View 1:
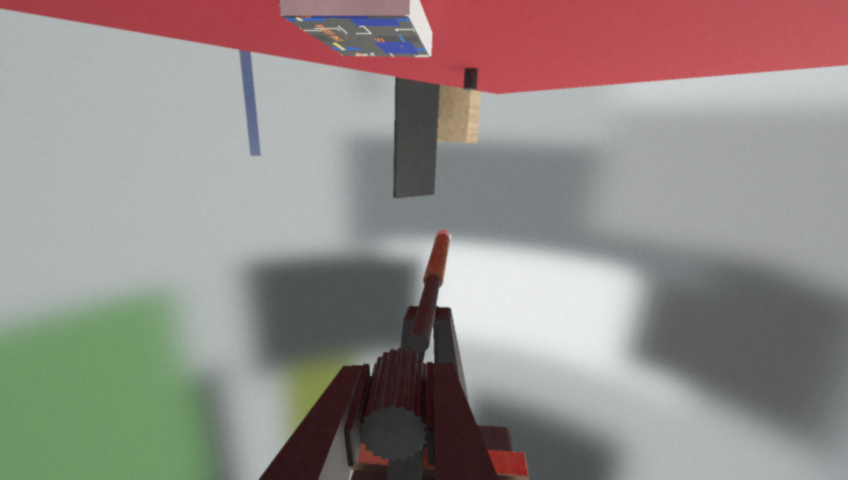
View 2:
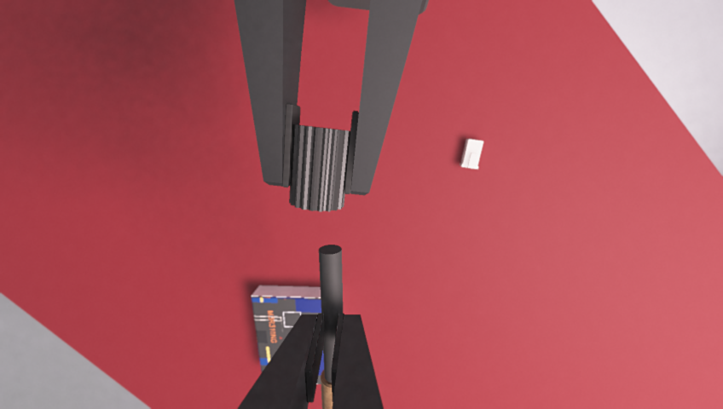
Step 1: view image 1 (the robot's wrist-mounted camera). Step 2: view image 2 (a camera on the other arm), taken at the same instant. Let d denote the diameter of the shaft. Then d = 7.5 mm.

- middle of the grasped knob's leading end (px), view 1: (400, 371)
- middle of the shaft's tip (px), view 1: (419, 342)
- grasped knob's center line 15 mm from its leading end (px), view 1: (395, 408)
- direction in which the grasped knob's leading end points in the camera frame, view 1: [0.01, -0.27, 0.96]
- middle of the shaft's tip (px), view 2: (330, 249)
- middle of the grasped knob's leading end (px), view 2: (316, 203)
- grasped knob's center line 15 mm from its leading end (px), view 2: (320, 155)
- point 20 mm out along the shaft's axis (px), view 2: (328, 188)
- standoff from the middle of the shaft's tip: 0.0152 m
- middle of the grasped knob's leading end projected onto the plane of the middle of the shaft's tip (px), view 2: (319, 248)
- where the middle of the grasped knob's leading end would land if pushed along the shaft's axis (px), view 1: (408, 341)
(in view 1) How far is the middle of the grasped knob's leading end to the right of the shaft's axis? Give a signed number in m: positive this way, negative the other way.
-0.0036
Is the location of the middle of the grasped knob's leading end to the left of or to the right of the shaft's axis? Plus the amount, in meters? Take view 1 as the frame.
0.0036 m left
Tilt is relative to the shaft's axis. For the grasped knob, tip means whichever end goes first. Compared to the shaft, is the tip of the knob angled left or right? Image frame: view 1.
Left.
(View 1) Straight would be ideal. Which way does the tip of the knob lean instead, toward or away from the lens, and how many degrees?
Away from the lens, 3°
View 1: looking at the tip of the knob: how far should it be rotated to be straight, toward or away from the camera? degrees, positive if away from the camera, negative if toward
-3°
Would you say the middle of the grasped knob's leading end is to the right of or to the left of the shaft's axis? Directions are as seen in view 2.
left
